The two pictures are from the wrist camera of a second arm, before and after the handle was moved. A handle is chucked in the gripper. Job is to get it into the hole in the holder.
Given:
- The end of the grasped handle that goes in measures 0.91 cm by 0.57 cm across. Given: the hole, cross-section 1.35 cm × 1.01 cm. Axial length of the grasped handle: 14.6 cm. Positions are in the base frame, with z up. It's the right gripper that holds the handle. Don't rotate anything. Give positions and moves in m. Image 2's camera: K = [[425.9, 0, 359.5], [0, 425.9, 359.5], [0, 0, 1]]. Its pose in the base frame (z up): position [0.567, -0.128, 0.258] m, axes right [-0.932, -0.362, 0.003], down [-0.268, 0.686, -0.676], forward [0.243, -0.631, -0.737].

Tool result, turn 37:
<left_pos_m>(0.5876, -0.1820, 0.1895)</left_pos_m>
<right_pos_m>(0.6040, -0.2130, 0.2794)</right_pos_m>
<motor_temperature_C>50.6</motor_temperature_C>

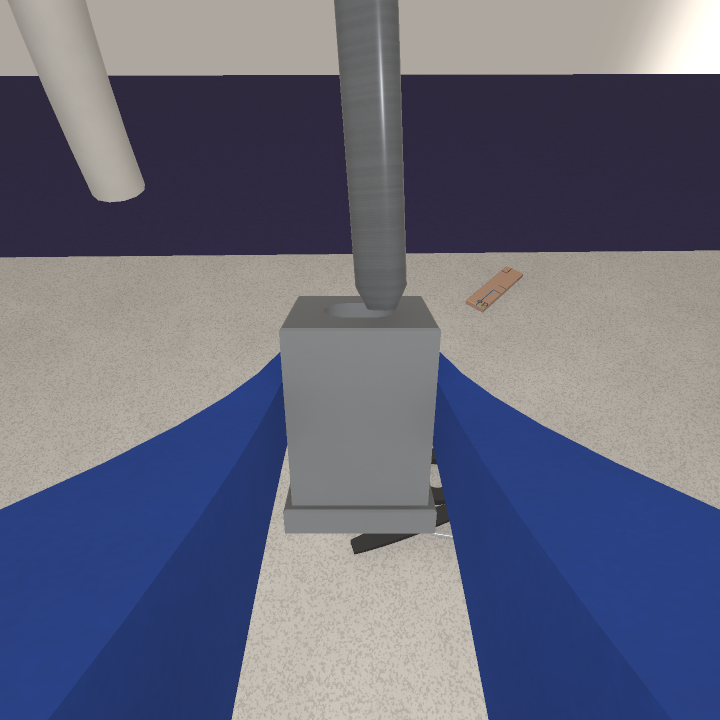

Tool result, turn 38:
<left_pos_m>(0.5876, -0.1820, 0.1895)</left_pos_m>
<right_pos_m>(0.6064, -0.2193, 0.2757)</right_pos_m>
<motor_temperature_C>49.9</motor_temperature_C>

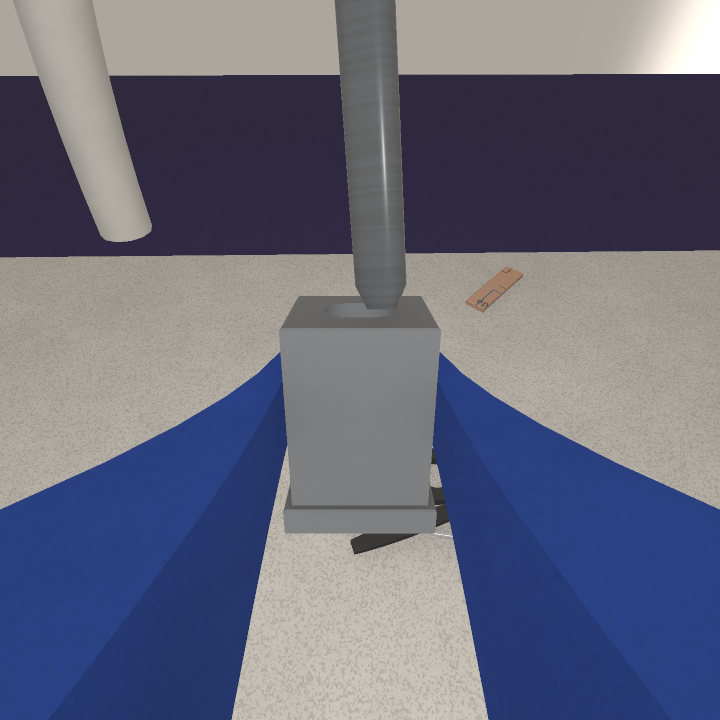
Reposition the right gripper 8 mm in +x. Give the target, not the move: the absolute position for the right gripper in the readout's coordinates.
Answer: (0.6144, -0.2193, 0.2757)
